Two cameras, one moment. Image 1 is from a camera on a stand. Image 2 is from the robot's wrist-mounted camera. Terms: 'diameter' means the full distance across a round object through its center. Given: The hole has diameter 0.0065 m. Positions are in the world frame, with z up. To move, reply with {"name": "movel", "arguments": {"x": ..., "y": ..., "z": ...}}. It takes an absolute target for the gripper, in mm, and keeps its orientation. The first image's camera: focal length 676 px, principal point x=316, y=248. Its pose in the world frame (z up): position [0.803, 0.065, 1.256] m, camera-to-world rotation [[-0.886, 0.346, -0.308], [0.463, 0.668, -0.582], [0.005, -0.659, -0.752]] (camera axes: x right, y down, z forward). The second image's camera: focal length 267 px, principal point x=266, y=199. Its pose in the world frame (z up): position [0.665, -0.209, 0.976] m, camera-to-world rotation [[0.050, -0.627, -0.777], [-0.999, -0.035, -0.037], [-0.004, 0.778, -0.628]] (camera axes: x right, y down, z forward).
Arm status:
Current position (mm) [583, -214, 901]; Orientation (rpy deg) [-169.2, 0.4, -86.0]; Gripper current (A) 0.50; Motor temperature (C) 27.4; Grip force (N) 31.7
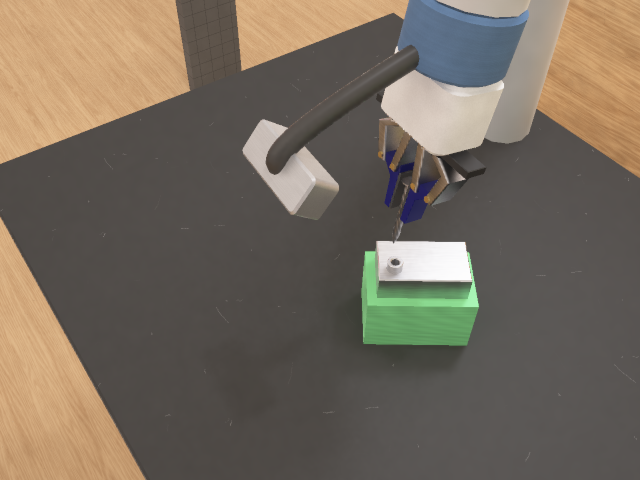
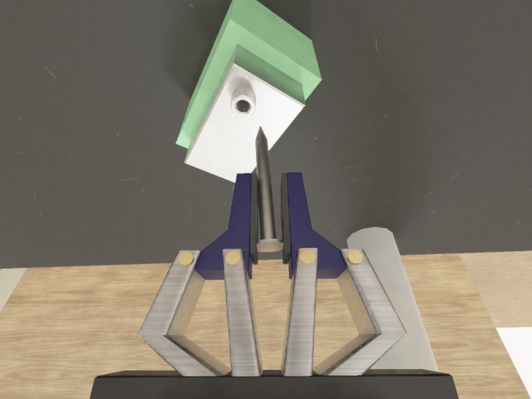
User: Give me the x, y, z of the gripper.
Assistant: [583, -214, 901]

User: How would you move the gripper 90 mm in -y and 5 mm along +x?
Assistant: {"name": "movel", "arguments": {"x": 588, "y": -304, "z": 901}}

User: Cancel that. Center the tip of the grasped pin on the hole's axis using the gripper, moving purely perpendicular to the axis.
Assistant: {"name": "movel", "arguments": {"x": 585, "y": -205, "z": 901}}
